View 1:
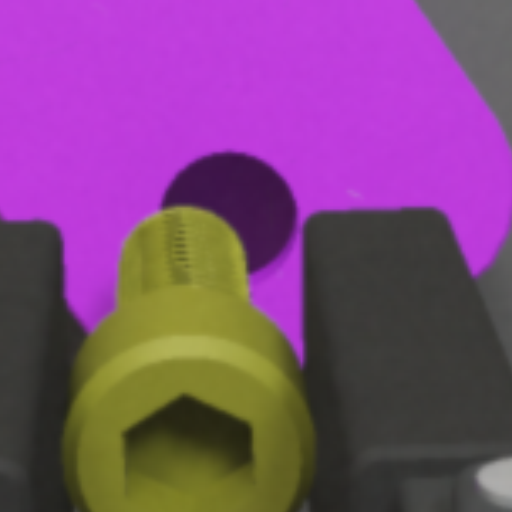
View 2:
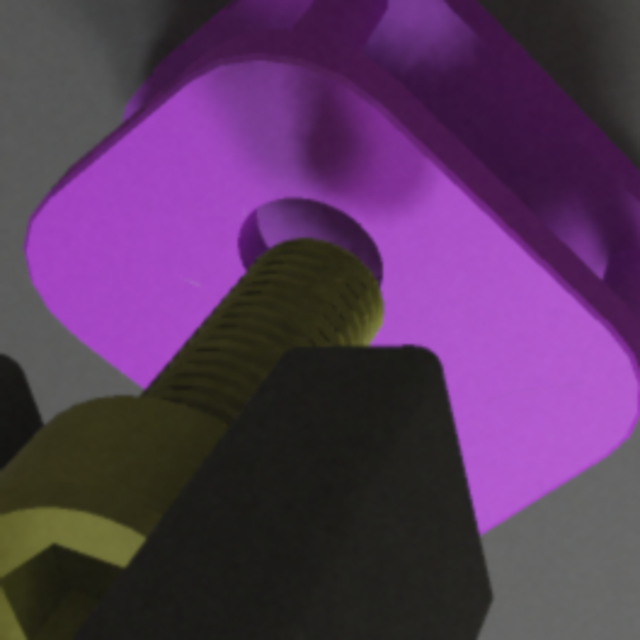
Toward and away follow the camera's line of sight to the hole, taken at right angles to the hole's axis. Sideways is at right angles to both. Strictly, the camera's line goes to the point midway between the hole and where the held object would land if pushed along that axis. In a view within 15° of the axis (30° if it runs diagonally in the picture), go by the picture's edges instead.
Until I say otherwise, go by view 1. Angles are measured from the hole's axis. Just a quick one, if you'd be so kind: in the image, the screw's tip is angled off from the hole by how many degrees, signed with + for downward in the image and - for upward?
-6.3°
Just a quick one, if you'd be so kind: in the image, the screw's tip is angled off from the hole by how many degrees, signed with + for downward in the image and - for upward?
-6.3°
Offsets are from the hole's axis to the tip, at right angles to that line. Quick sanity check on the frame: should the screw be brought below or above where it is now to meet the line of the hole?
Above
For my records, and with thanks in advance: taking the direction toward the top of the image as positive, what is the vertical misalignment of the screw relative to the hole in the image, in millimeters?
-2 mm
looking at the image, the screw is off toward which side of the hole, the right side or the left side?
the left side
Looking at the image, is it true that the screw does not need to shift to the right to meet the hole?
No
